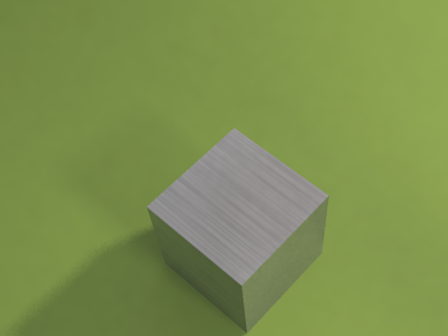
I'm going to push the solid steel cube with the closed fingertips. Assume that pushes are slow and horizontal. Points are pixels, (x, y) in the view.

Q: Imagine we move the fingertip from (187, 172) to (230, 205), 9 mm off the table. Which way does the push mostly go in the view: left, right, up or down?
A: right

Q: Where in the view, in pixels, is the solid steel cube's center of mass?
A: (240, 231)

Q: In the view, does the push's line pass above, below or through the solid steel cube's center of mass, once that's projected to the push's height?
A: Above it

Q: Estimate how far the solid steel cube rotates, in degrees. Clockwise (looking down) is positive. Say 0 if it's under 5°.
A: 22
